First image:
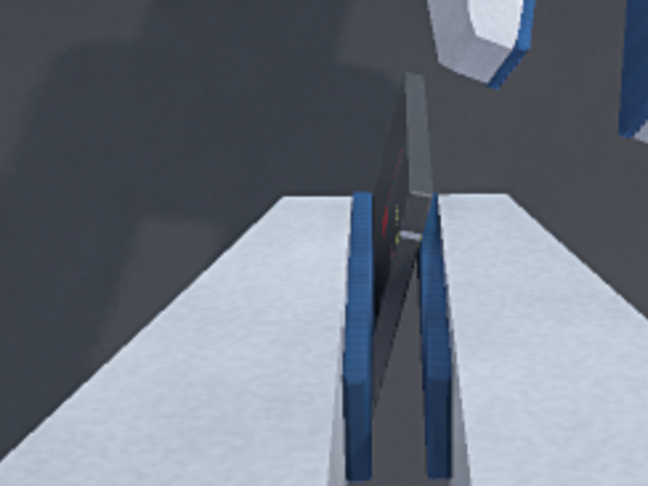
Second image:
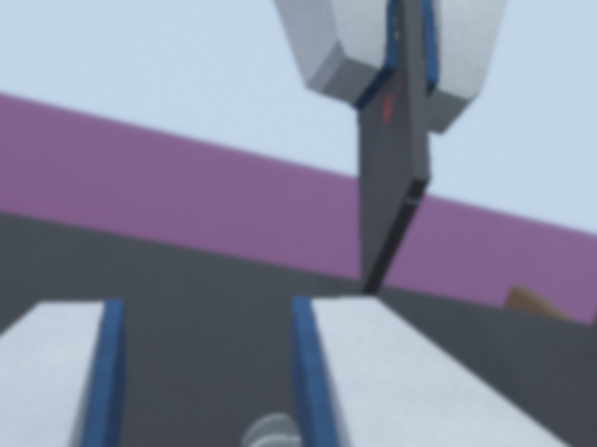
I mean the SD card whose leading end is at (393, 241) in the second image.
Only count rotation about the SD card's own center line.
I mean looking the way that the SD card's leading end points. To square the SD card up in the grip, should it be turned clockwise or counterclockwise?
counterclockwise
